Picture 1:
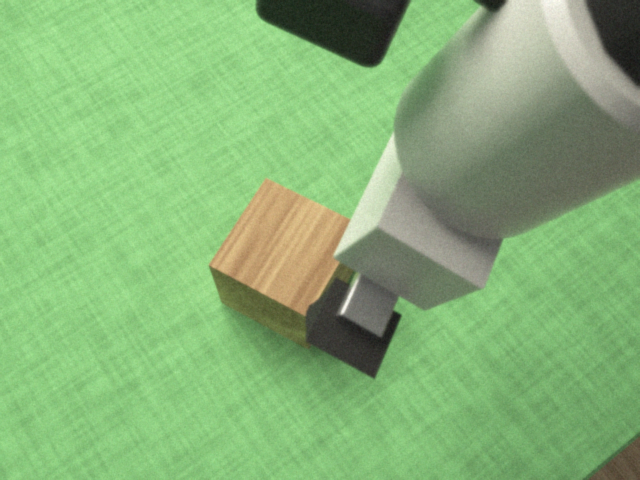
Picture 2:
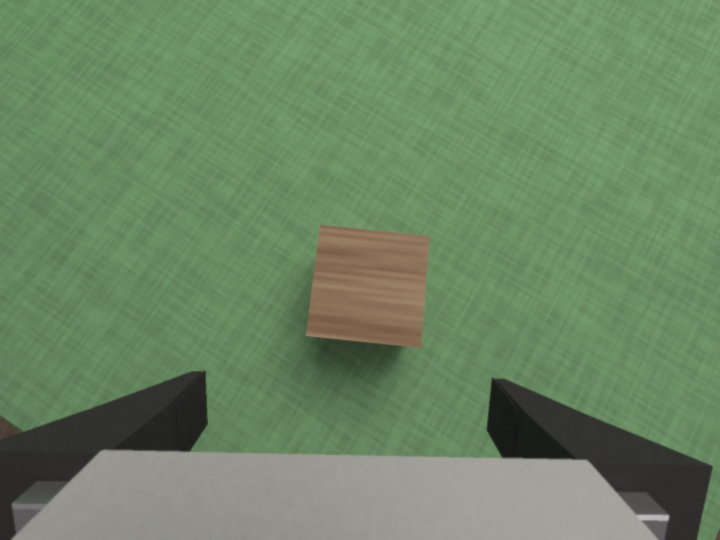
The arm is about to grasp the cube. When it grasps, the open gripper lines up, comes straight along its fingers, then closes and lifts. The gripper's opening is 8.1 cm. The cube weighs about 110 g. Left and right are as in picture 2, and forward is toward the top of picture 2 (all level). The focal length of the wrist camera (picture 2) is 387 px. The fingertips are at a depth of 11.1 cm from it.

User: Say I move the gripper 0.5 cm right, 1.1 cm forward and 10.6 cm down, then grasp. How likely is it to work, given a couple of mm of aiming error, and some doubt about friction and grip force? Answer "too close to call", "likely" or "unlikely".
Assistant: too close to call

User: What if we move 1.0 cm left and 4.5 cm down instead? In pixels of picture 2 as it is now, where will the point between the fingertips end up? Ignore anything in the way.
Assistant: (325, 382)

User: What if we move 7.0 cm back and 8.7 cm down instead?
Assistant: (349, 523)

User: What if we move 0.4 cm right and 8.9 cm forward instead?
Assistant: (361, 115)

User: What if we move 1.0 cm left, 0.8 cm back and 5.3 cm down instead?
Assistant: (324, 399)
